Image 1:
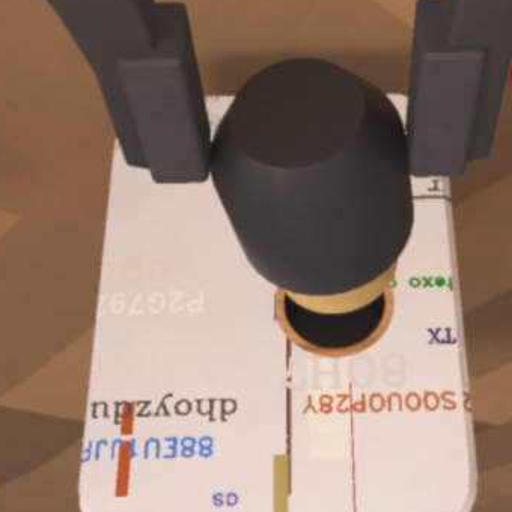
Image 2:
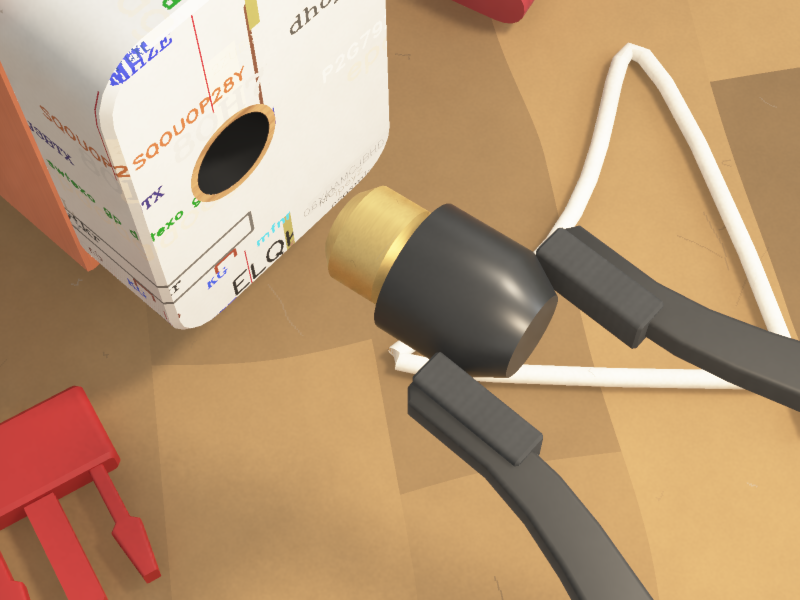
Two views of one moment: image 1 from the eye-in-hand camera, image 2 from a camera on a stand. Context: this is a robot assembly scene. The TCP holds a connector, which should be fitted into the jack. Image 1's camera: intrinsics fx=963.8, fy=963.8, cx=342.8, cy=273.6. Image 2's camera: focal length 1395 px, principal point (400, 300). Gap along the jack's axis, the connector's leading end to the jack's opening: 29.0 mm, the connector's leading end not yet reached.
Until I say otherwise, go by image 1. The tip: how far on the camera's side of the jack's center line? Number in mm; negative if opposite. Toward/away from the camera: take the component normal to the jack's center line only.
+8.8
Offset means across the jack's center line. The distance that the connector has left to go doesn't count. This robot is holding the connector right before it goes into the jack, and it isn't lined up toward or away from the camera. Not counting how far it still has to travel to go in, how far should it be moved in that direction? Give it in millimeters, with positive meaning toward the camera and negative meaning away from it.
-8.8 mm
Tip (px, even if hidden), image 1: (338, 266)
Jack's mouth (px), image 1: (334, 302)
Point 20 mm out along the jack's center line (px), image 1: (333, 245)
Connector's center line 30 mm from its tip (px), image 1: (306, 146)
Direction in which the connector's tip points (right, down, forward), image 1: [0.12, 0.47, 0.88]
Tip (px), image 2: (346, 224)
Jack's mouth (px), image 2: (233, 153)
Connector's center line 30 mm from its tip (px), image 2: (496, 315)
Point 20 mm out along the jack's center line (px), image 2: (314, 217)
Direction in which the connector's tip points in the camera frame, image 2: [-0.82, -0.50, 0.27]
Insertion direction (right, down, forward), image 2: [-0.74, -0.59, 0.31]
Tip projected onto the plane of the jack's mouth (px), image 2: (225, 128)
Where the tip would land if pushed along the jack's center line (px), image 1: (339, 347)
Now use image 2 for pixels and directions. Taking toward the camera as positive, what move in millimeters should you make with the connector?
-8.4 mm
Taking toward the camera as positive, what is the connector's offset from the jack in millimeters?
8.4 mm
